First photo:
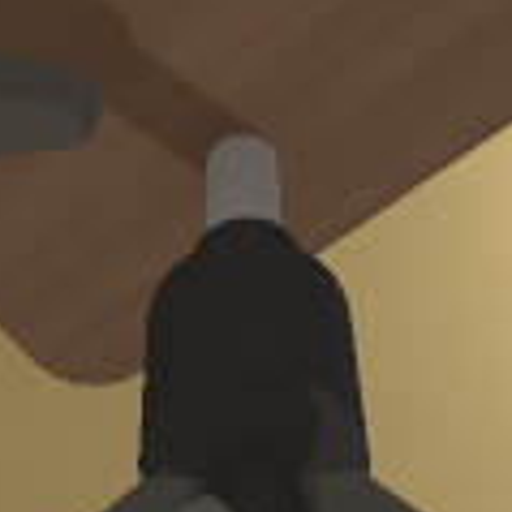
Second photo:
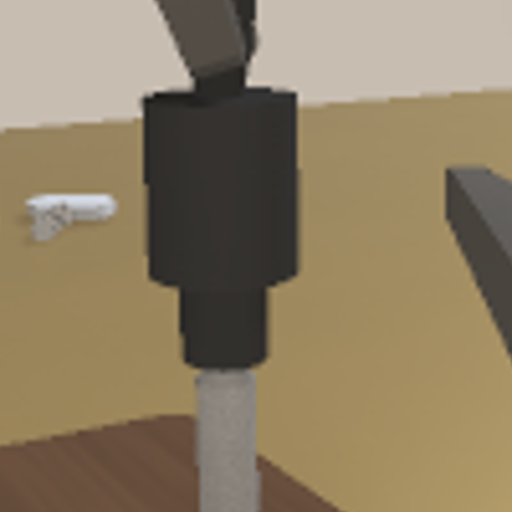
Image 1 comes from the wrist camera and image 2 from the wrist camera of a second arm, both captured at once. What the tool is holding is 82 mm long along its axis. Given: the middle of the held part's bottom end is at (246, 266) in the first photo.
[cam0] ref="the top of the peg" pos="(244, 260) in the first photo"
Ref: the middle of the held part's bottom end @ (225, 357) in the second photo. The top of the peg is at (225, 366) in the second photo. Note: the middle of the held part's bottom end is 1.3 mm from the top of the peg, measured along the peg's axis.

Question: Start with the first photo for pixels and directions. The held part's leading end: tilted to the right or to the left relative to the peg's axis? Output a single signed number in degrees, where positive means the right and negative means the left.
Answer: -0.2
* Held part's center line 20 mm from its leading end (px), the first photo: (250, 360)
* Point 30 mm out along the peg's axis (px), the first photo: (248, 407)
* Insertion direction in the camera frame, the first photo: [-0.01, -0.54, 0.84]
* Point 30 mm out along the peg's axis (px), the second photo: (220, 168)
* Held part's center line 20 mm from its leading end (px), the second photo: (222, 226)
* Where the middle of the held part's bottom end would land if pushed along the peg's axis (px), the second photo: (225, 365)
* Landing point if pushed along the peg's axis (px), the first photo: (246, 260)
